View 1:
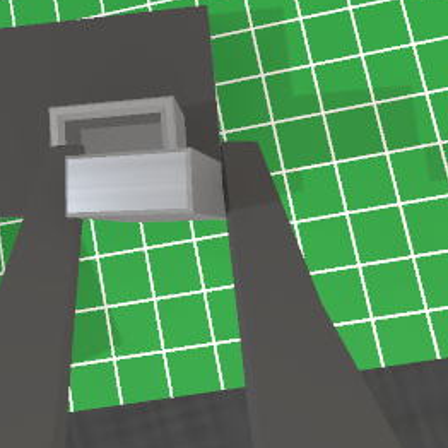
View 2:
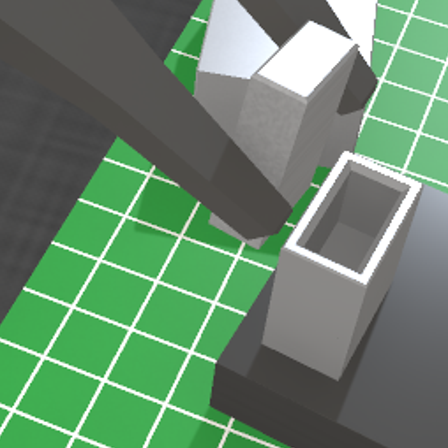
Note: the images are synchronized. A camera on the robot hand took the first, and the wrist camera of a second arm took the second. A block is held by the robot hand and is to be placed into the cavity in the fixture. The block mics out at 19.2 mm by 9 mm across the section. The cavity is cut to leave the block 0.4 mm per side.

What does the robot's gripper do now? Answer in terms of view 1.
Tilt the block's rear end 11.1° right and 2.1° toward the bottom of the picture, pivoting on its tip. Twist it 2.0° counterclockwise, as seen from its rear end. Move the block 14.6 mm left and 11.5 mm toward the top of the picture. Then slide it straight in.
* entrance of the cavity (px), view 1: (112, 139)
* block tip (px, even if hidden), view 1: (182, 195)
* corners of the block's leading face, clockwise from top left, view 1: (135, 177), (229, 172), (232, 215), (136, 219)
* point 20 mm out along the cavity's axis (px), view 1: (91, 127)
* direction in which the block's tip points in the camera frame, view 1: [0.35, 0.19, 0.92]
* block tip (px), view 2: (259, 207)
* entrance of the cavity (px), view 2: (354, 214)
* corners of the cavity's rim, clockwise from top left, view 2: (352, 165), (403, 187), (357, 266), (304, 242)
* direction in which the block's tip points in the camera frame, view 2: [-0.21, 0.73, 0.66]
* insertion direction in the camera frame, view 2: [-0.08, 0.63, 0.77]
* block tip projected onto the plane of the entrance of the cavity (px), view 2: (254, 239)
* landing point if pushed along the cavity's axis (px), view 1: (185, 197)
